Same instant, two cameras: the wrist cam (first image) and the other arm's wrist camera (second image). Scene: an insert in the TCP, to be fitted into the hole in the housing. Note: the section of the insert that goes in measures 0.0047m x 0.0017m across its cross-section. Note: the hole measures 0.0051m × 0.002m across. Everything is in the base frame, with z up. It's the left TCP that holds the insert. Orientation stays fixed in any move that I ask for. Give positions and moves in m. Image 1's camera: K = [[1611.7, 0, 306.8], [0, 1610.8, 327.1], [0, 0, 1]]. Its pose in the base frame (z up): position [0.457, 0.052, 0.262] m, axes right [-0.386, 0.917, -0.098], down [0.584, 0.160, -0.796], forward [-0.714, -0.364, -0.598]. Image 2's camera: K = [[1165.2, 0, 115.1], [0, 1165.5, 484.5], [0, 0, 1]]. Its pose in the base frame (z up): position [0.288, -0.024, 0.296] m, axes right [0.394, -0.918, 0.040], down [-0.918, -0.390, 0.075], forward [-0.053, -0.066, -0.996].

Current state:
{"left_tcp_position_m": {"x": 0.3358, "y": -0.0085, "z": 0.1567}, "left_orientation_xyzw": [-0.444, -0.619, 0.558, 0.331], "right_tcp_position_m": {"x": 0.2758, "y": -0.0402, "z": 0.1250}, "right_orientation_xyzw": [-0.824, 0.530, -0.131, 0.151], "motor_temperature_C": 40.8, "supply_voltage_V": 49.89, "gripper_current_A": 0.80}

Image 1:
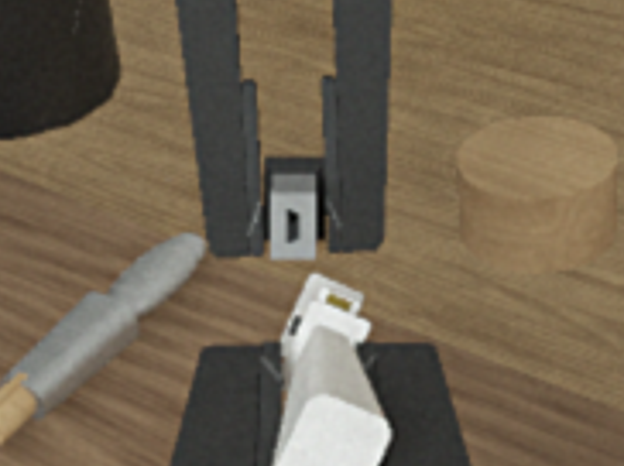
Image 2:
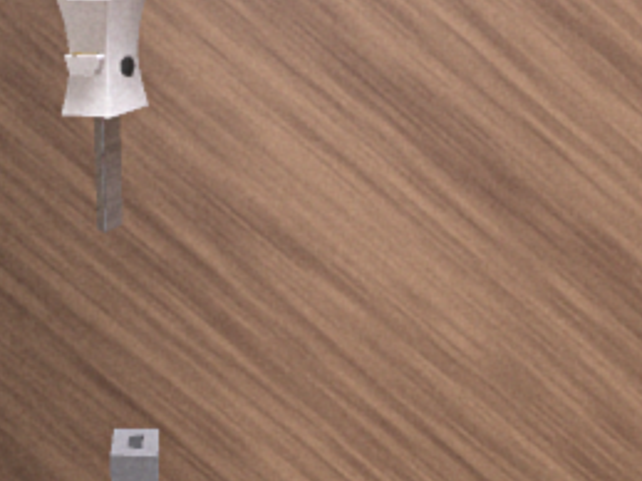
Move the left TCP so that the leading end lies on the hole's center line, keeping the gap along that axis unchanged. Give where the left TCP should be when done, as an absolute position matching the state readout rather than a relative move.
{"x": 0.3362, "y": -0.0117, "z": 0.1593}
